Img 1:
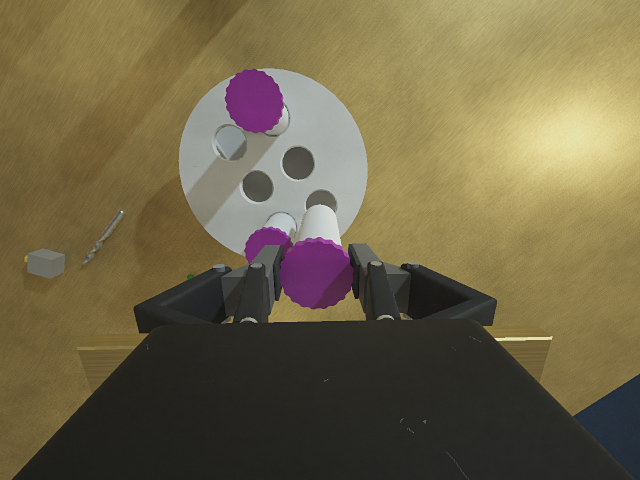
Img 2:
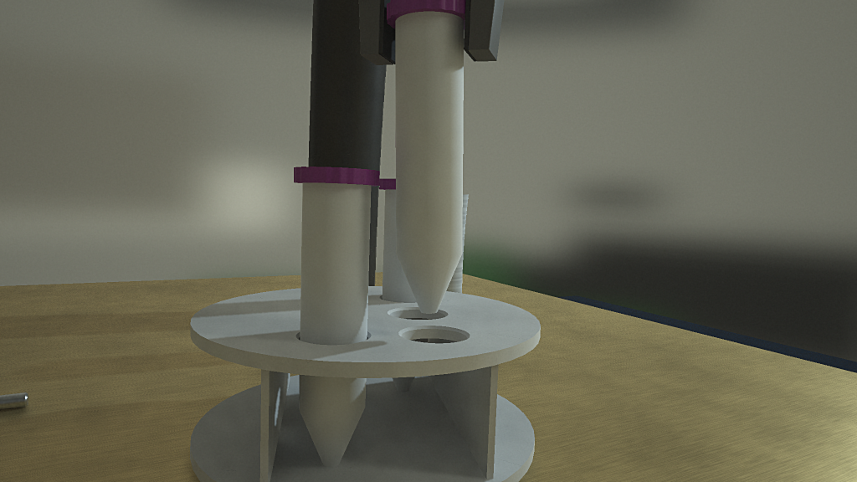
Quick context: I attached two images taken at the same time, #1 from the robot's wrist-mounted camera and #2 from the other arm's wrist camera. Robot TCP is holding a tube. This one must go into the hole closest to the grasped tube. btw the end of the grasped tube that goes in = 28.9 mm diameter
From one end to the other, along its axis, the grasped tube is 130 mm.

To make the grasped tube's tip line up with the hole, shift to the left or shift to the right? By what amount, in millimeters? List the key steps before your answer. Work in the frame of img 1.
Tip at [320, 214], hole at [320, 205]
Gap along the axis ≈ 11.1 mm
Pushed straight in, it lands at [319, 212]
Its miss has a component of 1.0 px to the left
Scale that way ≈ 1.03 px/mm
Offset = 1.0 / 1.03 = 1.0 mm
Final answer: right, 1.0 mm
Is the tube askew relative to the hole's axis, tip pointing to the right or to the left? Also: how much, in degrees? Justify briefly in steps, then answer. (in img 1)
Tip at [320, 214]
50 mm back along its center line: [319, 229]
If it were straight, that would be at [320, 228]
The difference has a component of 1.7 px to the left
At about 1.32 px/mm, that's 1.7 / 1.32 = 1.3 mm
Its tail end leans asin(1.3 / 50) = 1° that way, so its tip points to the right
Final answer: right, 1°
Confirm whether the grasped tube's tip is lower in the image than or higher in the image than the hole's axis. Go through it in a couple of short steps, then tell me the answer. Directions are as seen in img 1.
Tip at [320, 214], hole at [320, 205]
Gap along the axis ≈ 11.1 mm
Pushed straight in, it lands at [319, 212]
Its miss has a component of 6.2 px toward the bottom of the picture
Scale that way ≈ 1.02 px/mm
Offset = 6.2 / 1.02 = 6.1 mm
Final answer: lower
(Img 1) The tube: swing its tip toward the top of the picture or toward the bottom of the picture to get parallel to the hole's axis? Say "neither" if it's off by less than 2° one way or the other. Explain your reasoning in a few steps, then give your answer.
Tip at [320, 214]
50 mm back along its center line: [319, 229]
If it were straight, that would be at [320, 228]
The difference has a component of 1.4 px toward the bottom of the picture
At about 1.28 px/mm, that's 1.4 / 1.28 = 1.1 mm
Its tail end leans asin(1.1 / 50) = 1° that way, so its tip points toward the top of the picture
Final answer: neither
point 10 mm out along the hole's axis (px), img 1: [321, 207]
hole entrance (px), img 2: [434, 333]
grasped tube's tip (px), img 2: [428, 311]
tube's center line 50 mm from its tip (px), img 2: [429, 198]
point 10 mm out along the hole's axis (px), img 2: [435, 312]
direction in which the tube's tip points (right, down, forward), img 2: [0.00, 1.00, 0.09]
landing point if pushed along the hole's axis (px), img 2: [428, 336]
